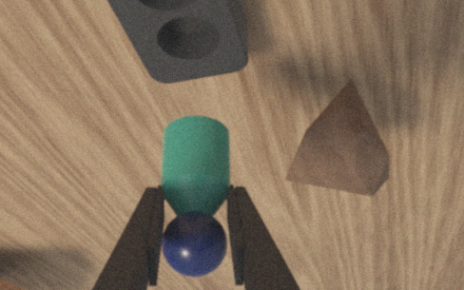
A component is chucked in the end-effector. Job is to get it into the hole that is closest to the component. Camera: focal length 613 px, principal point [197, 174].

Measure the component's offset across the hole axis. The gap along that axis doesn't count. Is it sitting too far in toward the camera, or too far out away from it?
Too far out away from it

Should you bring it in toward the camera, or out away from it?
In toward the camera

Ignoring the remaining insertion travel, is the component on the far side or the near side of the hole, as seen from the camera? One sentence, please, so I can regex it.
It is on the far side.

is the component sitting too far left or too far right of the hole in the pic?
too far right

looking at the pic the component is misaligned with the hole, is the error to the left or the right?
to the right

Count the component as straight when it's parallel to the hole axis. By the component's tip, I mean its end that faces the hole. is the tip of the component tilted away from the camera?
yes

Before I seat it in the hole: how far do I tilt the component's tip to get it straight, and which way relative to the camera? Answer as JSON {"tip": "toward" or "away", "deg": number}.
{"tip": "toward", "deg": 2}
